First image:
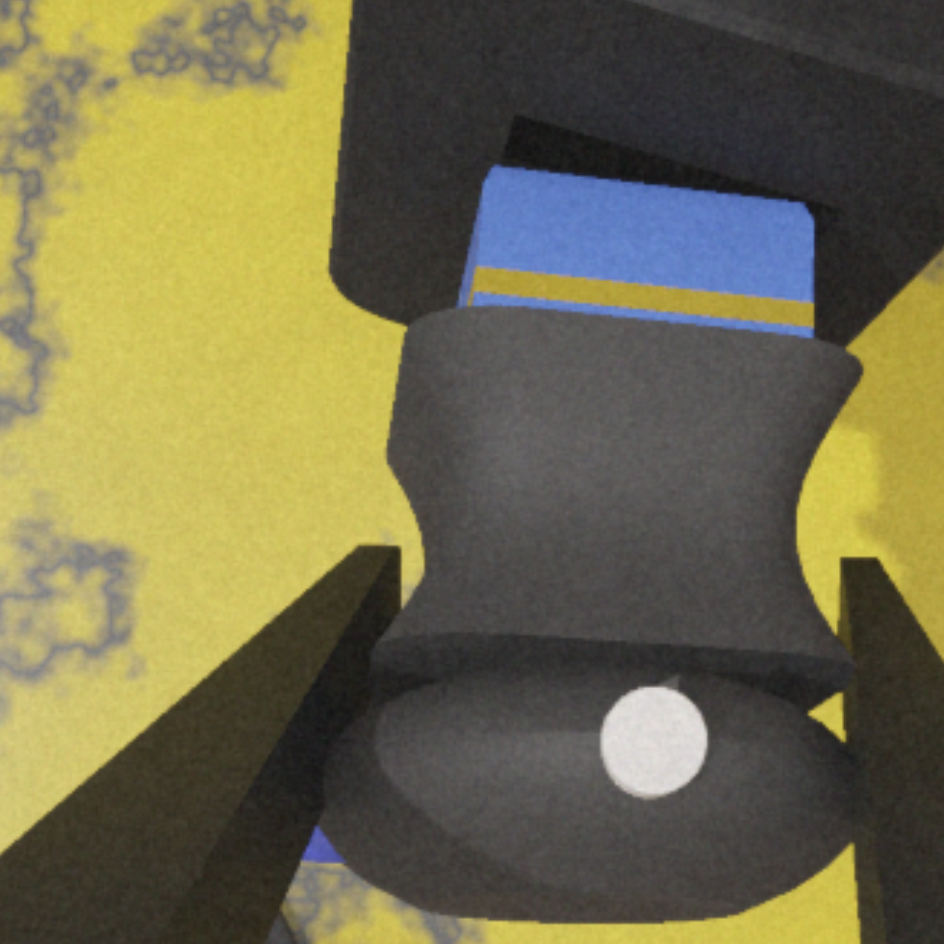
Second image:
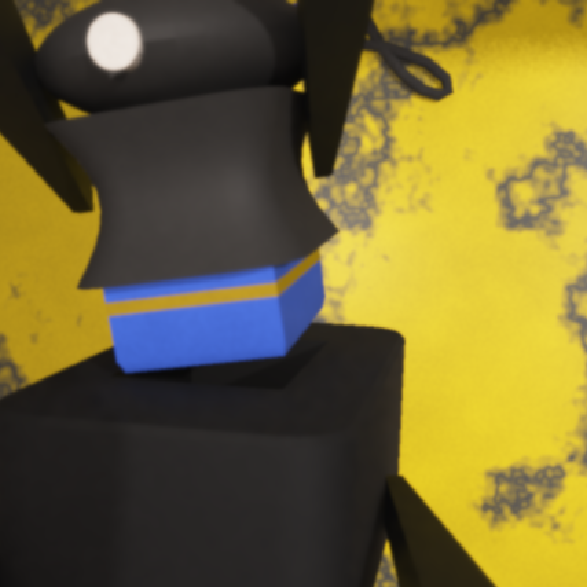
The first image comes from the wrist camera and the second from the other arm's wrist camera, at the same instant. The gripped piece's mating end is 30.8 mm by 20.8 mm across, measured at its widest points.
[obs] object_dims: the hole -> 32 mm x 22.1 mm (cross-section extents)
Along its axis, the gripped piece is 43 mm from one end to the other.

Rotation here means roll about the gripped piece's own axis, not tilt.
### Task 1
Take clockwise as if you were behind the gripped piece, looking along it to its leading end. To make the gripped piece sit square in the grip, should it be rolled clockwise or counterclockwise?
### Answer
counterclockwise
